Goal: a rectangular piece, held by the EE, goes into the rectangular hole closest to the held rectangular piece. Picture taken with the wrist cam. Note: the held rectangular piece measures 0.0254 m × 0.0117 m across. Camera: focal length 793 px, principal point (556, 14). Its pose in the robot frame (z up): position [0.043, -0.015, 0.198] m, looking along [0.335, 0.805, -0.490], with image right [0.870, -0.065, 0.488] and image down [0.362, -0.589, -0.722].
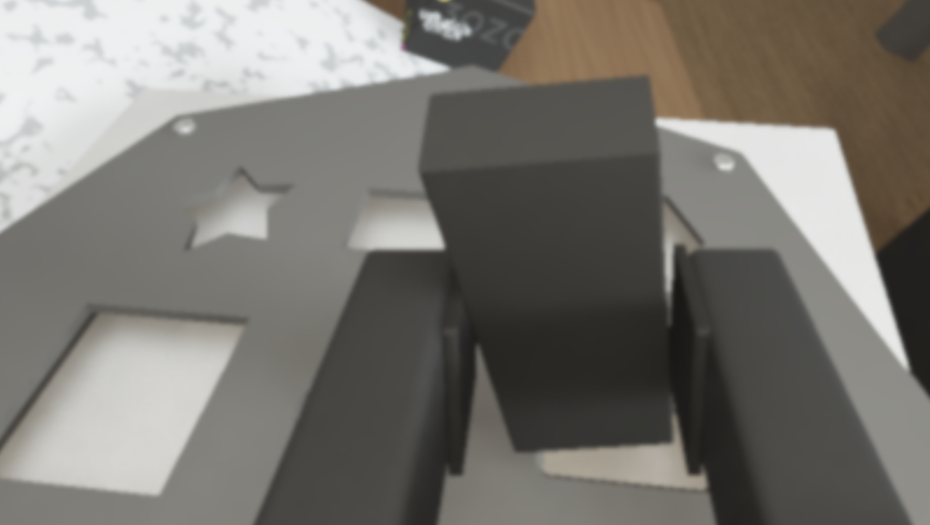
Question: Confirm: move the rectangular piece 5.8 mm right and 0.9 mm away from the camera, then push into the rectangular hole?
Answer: No. Swing the rectangular piece's tail end 6° right and 9° away from the camera, pivoting on its tip. Roll it 6° clockwise, as seen from its tail end. Then make that move, and slide it straight in.
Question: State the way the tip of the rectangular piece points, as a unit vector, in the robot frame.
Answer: [0.59, 0.04, -0.81]
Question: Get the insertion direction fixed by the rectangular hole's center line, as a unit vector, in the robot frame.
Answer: [0.48, -0.09, -0.87]
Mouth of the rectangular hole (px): (626, 437)
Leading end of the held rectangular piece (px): (592, 411)
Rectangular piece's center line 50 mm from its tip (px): (557, 224)
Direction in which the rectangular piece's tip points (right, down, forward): [0.11, 0.77, 0.62]
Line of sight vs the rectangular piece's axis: 25°
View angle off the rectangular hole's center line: 31°
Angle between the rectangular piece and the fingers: 66°
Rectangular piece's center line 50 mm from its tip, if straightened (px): (600, 180)
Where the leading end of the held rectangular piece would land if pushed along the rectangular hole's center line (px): (590, 439)
